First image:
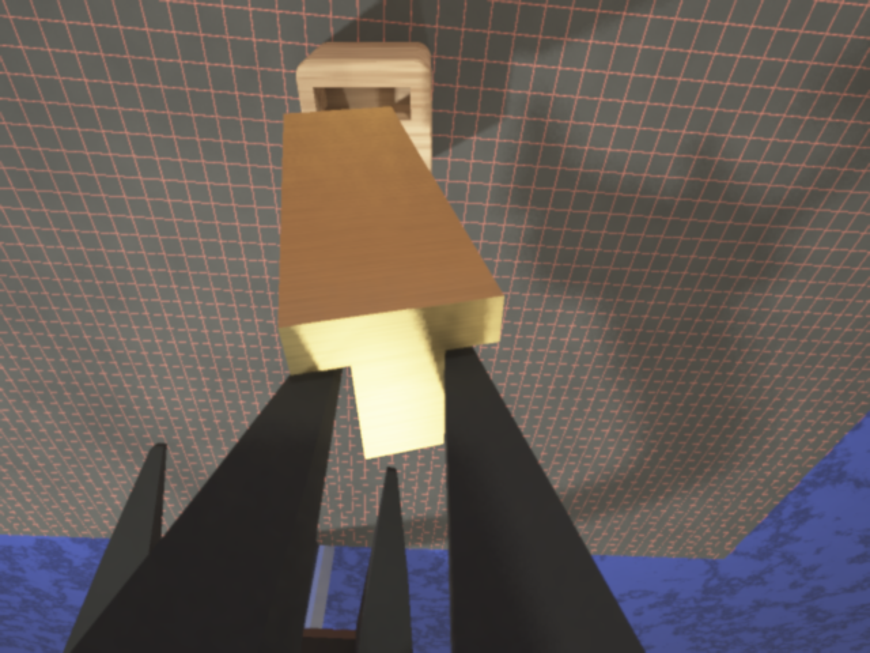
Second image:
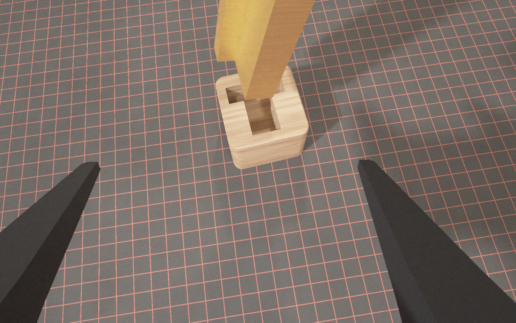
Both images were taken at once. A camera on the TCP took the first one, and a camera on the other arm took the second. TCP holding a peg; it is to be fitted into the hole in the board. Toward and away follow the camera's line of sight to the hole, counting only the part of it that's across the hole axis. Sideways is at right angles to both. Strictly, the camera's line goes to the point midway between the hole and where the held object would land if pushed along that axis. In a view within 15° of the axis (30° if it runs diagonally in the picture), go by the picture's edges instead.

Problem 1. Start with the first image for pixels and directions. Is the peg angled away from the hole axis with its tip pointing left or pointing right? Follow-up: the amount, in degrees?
left, 12°
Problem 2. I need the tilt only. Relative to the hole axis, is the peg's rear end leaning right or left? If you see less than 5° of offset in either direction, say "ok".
right
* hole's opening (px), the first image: (365, 137)
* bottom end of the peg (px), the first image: (345, 162)
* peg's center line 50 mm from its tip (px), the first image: (358, 215)
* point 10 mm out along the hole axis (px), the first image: (363, 143)
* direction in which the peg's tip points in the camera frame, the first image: [-0.23, -0.62, 0.75]
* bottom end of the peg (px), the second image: (251, 71)
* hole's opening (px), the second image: (259, 106)
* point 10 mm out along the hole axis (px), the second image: (259, 99)
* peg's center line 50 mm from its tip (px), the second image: (269, 12)
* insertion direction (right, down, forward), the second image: [0.02, 0.34, 0.94]
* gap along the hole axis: 43.3 mm
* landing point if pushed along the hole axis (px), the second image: (253, 104)
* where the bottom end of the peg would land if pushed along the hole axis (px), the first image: (357, 130)
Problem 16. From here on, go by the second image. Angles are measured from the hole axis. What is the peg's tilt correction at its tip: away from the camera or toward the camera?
The tip needs 2° away from the camera.
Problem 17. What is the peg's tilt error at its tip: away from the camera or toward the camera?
The tip is off by 2° toward the camera.
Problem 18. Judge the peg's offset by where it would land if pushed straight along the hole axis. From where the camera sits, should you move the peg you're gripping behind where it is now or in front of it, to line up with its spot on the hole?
In front
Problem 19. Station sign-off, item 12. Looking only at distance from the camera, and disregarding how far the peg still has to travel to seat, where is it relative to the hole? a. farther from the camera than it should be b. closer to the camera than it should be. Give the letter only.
a
